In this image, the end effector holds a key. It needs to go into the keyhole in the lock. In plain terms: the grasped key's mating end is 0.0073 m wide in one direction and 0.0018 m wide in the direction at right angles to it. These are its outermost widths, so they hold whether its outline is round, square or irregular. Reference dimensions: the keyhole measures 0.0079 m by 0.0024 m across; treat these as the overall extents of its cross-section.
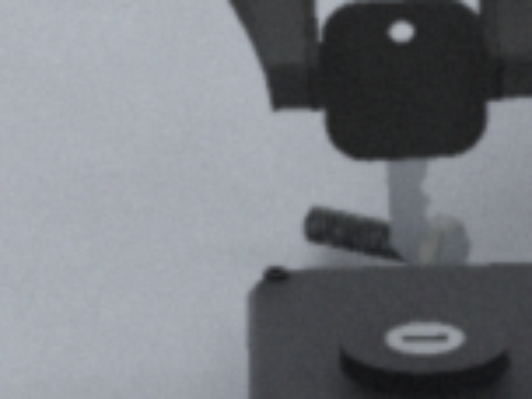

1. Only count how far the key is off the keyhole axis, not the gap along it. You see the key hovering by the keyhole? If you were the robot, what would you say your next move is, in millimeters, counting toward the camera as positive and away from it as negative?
-2.7 mm
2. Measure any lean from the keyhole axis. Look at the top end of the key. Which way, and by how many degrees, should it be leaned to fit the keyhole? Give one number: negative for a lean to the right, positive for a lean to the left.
-1.8°
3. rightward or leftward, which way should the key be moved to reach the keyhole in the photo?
rightward
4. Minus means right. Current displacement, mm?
1.7 mm
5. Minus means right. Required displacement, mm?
-1.7 mm
